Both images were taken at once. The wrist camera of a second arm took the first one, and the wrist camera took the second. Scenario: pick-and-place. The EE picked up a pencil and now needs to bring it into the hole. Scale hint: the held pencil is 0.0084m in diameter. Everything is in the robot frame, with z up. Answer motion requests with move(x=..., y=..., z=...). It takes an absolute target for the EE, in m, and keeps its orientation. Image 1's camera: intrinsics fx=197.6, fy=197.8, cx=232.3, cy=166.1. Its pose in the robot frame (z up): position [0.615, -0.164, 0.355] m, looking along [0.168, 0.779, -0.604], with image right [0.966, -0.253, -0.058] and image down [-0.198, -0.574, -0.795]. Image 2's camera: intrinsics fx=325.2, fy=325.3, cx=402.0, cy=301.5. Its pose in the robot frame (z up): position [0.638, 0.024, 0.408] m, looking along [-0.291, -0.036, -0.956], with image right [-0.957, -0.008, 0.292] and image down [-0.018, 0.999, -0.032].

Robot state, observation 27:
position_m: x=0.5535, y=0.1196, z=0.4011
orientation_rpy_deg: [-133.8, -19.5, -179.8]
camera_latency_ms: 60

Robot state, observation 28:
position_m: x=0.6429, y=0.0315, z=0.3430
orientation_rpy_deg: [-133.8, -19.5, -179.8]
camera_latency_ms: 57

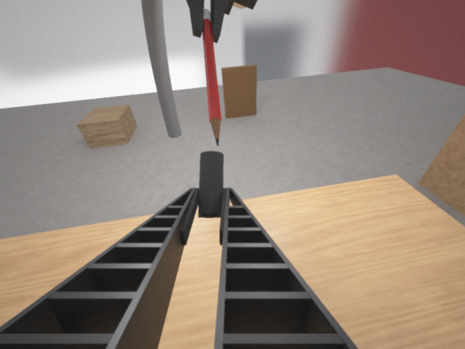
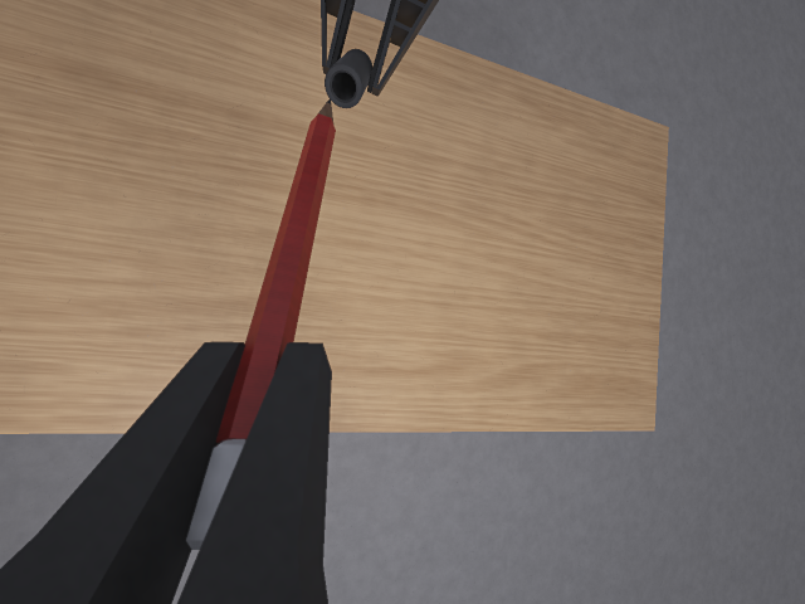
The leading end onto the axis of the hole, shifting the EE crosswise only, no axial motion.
move(x=0.6393, y=0.0295, z=0.3464)
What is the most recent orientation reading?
[-133.8, -19.5, -179.8]
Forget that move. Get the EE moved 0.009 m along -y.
move(x=0.6429, y=0.0225, z=0.3430)
